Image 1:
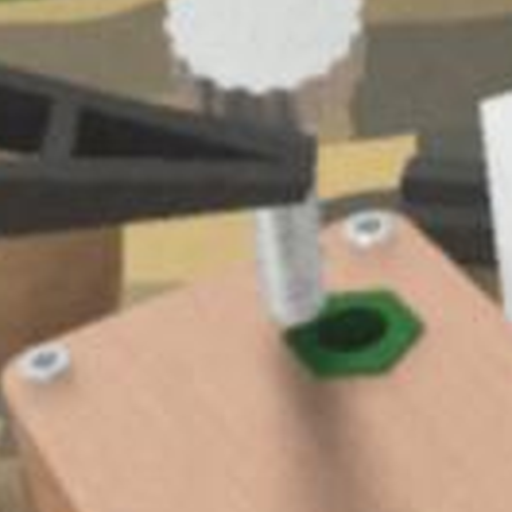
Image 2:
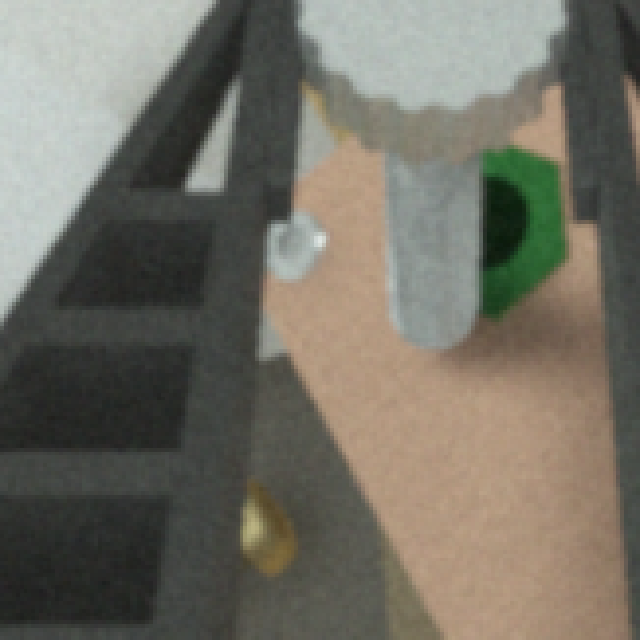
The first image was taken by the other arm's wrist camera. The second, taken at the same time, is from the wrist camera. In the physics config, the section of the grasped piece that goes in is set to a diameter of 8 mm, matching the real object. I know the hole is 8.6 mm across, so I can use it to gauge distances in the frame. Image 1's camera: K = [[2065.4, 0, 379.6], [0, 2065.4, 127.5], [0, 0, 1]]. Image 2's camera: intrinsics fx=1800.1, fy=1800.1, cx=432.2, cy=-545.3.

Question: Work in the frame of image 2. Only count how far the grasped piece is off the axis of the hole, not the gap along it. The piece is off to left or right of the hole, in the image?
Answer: Left
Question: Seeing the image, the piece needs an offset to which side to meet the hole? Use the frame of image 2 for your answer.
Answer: The right
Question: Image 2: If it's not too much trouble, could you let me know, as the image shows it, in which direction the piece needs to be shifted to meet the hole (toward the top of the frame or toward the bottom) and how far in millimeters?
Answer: Toward the top of the frame, 7.3 mm
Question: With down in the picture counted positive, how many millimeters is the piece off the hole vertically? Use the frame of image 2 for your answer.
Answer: 7.3 mm
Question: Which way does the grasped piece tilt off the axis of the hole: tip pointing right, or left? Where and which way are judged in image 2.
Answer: Left
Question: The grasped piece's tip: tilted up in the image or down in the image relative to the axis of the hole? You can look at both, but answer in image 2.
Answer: Down
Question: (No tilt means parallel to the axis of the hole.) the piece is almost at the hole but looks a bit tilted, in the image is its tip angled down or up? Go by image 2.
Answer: its tip is angled down.
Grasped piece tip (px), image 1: (294, 297)
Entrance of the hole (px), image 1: (352, 329)
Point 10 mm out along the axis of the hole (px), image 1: (340, 260)
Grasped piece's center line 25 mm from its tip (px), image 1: (281, 176)
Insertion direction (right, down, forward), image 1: [0.13, 0.83, 0.54]
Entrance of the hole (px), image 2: (486, 221)
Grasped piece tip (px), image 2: (432, 307)
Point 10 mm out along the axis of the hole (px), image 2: (448, 187)
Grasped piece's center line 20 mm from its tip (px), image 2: (432, 202)
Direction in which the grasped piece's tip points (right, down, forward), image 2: [0.00, 0.75, 0.67]
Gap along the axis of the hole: 1.4 mm
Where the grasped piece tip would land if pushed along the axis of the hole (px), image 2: (438, 312)
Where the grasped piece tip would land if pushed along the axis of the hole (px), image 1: (295, 306)
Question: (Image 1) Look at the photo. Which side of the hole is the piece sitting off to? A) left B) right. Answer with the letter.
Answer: A
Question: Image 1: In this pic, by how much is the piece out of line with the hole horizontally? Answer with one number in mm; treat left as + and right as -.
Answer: +6.0 mm
